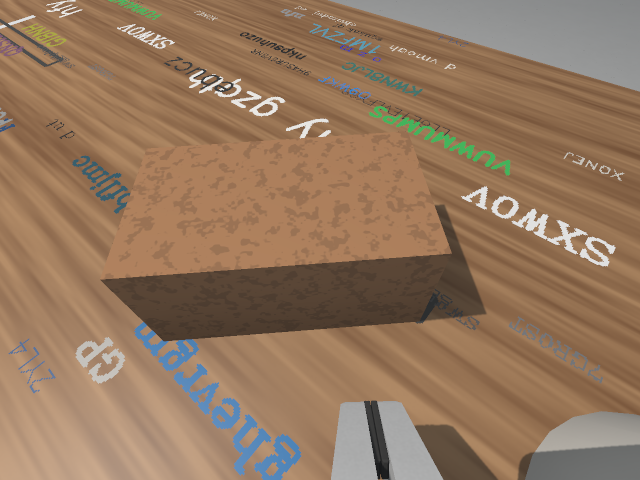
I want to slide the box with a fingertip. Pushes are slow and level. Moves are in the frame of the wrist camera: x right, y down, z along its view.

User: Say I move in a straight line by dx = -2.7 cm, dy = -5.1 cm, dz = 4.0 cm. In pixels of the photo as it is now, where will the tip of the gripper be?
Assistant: (279, 211)

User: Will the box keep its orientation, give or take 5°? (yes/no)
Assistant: yes
